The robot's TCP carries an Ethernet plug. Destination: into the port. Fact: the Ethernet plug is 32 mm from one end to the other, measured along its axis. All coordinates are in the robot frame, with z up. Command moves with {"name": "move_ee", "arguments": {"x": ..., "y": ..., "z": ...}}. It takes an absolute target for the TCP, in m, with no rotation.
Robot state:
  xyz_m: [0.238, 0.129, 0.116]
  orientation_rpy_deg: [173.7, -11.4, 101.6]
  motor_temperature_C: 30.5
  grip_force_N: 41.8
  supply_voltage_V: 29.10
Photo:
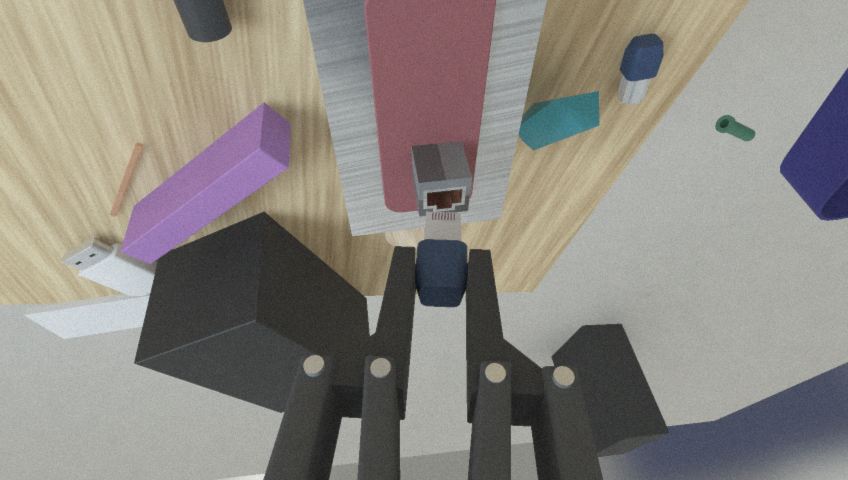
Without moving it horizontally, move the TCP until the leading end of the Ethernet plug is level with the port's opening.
{"name": "move_ee", "arguments": {"x": 0.238, "y": 0.129, "z": 0.108}}
